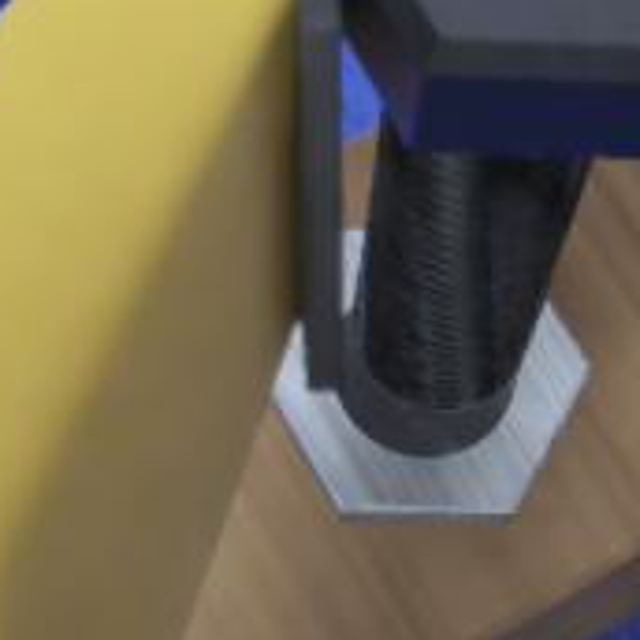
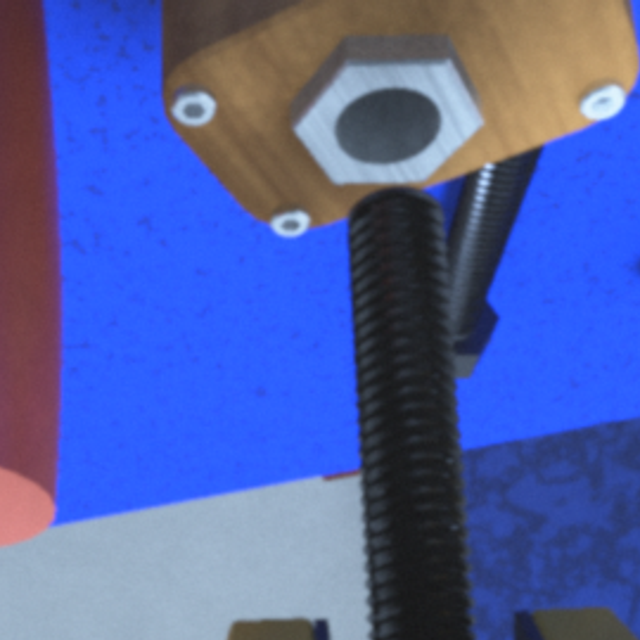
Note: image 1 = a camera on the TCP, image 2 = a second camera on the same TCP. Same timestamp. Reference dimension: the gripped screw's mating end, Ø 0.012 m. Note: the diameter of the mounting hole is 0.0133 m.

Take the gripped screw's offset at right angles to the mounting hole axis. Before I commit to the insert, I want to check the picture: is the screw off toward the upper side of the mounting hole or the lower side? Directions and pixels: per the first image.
It's off toward the lower side in the picture.

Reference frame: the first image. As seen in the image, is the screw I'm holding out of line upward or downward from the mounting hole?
downward

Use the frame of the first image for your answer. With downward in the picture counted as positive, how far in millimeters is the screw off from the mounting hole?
+1.1 mm
